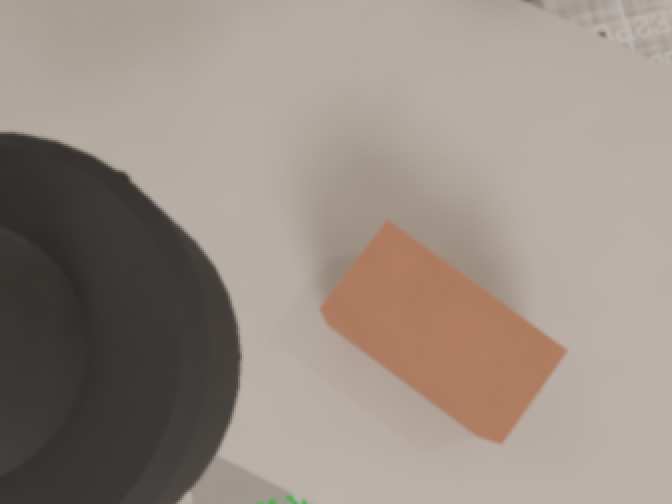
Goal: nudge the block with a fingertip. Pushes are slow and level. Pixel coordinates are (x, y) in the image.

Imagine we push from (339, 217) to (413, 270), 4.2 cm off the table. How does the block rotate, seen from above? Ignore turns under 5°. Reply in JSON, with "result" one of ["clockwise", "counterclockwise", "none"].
{"result": "clockwise"}
